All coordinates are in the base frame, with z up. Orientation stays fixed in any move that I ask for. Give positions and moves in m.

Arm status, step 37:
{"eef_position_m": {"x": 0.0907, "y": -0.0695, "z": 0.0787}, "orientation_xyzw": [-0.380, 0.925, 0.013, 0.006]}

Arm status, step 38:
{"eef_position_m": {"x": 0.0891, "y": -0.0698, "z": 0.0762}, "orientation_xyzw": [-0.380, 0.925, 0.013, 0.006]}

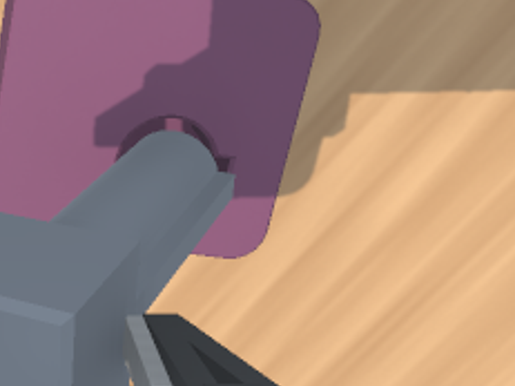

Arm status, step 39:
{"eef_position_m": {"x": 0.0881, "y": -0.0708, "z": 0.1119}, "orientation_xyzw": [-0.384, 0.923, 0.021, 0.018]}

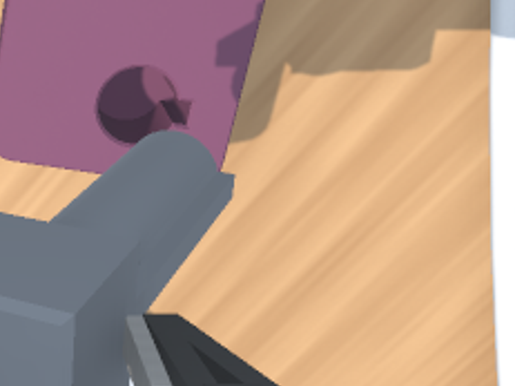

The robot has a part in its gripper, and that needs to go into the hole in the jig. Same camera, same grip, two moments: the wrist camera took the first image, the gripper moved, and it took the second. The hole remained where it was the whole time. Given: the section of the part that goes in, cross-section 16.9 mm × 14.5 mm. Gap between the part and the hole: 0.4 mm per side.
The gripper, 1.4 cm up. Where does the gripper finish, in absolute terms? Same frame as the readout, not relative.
{"x": 0.0881, "y": -0.0708, "z": 0.1259}

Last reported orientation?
[-0.384, 0.923, 0.021, 0.018]
